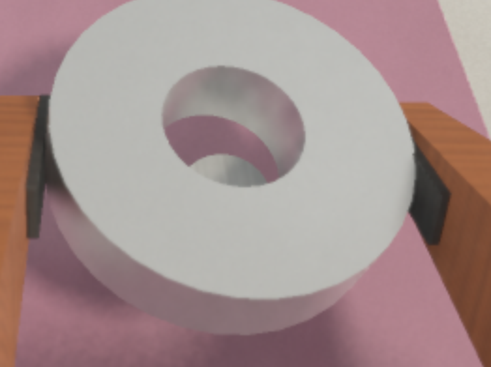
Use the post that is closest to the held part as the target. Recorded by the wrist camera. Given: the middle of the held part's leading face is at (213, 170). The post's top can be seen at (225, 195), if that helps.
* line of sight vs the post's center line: 26 degrees
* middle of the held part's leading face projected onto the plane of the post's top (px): (208, 188)

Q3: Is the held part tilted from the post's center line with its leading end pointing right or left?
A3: left

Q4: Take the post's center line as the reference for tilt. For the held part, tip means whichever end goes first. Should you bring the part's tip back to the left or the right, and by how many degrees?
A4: The right, 4°
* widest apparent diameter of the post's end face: 93 px
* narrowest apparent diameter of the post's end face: 82 px
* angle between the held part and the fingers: 62 degrees
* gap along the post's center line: 6 mm

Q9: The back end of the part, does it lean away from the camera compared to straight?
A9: Yes

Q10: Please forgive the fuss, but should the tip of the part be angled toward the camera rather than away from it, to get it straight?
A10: No
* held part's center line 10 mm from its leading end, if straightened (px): (223, 137)
